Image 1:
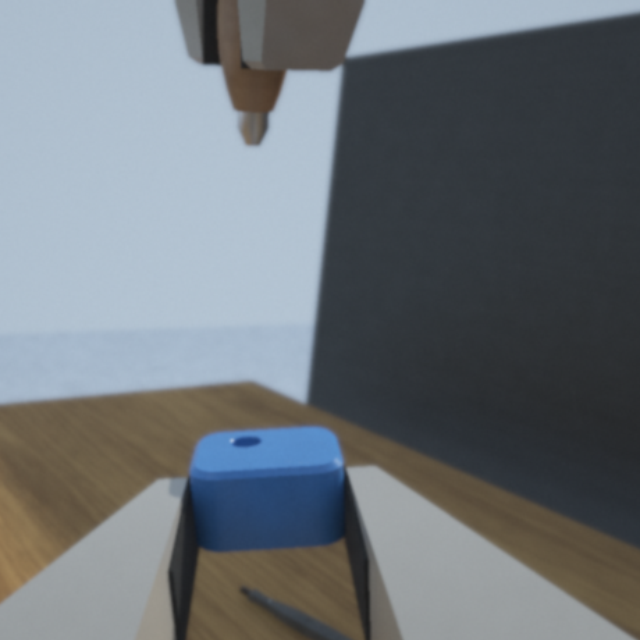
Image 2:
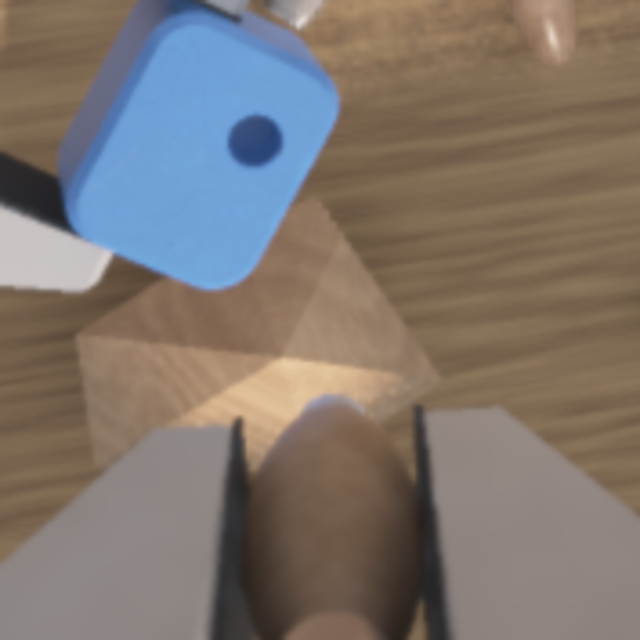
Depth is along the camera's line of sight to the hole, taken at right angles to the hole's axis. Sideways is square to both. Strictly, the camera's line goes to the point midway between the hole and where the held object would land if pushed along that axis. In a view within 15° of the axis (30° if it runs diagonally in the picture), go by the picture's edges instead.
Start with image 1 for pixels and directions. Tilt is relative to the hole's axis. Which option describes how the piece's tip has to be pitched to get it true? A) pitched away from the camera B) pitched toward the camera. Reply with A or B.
B
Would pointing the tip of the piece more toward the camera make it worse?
No
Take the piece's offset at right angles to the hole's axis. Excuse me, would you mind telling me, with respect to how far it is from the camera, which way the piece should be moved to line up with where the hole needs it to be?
Farther from the camera
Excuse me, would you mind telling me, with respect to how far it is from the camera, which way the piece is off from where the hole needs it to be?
Too near the camera
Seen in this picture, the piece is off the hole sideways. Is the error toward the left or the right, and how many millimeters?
Toward the right, 5.3 mm
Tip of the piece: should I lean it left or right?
Right.
